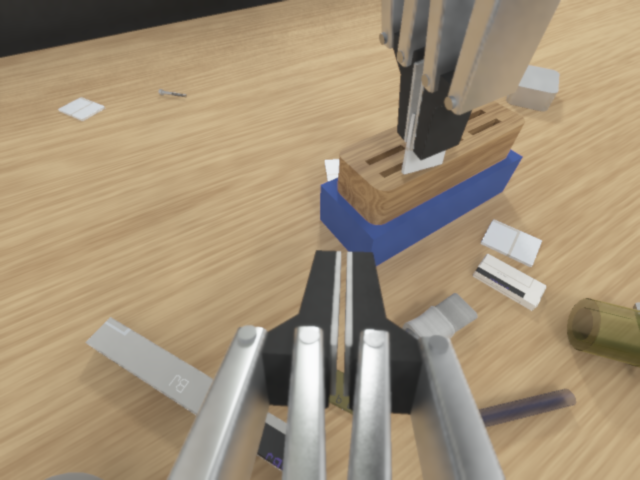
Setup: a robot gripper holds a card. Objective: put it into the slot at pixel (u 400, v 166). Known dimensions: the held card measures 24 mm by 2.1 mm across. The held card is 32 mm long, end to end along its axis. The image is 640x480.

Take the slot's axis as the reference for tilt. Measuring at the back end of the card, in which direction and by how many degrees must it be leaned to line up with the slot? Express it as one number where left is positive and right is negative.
-3°
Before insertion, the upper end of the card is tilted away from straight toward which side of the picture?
Left
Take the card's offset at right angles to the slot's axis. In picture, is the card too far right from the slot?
Yes
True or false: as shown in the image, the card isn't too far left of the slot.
True
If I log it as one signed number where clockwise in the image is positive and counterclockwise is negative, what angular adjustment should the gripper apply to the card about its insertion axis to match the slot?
-10°
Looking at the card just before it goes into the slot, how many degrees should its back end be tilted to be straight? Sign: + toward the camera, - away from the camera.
+6°
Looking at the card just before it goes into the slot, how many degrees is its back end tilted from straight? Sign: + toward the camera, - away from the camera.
-6°
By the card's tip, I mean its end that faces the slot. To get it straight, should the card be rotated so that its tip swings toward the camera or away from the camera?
Away from the camera
